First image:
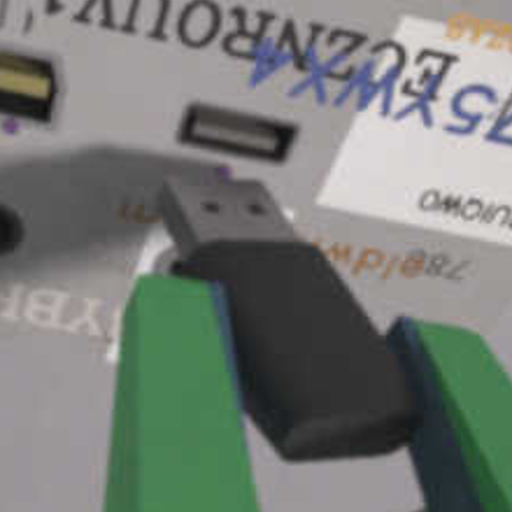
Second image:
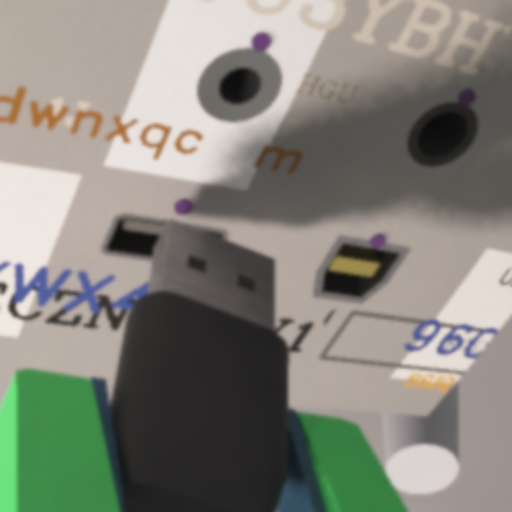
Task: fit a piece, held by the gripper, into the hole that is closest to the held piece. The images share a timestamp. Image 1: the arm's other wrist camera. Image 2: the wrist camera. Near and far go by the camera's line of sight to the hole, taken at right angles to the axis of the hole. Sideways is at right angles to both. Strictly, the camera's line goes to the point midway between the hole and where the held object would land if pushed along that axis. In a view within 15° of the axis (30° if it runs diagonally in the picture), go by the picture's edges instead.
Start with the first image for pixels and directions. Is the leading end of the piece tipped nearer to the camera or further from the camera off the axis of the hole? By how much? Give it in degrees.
nearer, 7°

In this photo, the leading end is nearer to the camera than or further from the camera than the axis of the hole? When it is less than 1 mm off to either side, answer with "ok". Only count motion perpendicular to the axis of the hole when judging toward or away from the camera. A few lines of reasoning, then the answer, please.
The first image: leading end at (208,192), hole at (237,134)
The second image: leading end at (215,253), hole at (165,241)
Let g be the gap along the axis, d the offset away from the first image's camera, and s the offset to the right in the first image
s ≈ -4.2 mm
In the first image it looks 5.7 mm out along the axis: 0.53 g + 0.85 d + 0.03 s = 5.7
In the second image it looks 2.5 mm out along the axis: 0.71 g - 0.7 d - 0.09 s = 2.5
Solving: g = 6.0 mm, d = 3.1 mm
Final answer: further

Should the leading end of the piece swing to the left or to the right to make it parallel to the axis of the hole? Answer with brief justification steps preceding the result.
Leading end at (208,192)
30 mm back along its center line: (333,407)
If it were straight, that would be at (233,401)
The difference has a component of 98.9 px to the right
At about 12.18 px/mm, that's 98.9 / 12.18 = 8.1 mm
Its rear end leans asin(8.1 / 30) = 16° that way, so its leading end points to the left
Final answer: right
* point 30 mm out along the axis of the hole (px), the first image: (272,316)
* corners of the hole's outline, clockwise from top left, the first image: (191,104), (297,127), (282,162), (178,140)
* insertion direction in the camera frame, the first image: [0.06, -0.57, 0.82]
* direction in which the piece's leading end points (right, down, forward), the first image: [-0.23, -0.60, 0.76]
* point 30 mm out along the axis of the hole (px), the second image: (226,474)
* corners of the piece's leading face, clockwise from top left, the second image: (169,216), (277,258), (258,288), (153,248)
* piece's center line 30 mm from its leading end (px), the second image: (192,489)
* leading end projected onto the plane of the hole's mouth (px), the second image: (202,213)
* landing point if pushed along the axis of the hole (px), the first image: (204,162)
